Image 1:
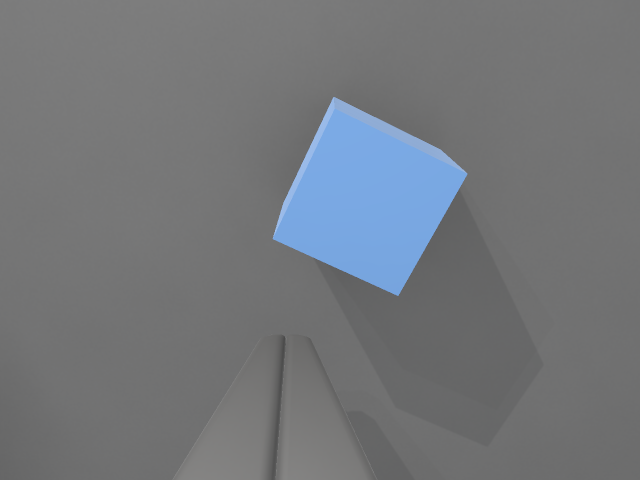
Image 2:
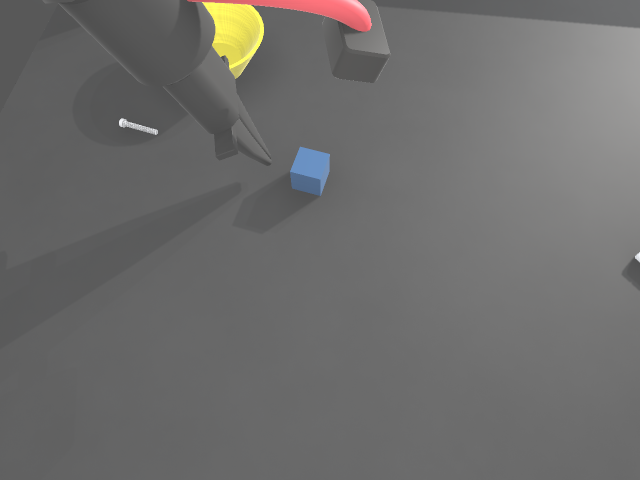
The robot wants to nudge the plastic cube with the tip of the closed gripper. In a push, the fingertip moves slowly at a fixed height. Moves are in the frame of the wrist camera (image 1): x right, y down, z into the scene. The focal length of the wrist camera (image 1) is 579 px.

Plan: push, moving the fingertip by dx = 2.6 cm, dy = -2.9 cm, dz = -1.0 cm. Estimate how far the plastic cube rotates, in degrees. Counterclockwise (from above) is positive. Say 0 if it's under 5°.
44

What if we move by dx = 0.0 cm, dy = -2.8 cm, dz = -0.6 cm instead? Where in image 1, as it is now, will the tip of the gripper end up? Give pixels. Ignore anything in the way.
[284, 211]

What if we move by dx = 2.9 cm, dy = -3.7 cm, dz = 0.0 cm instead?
[418, 171]
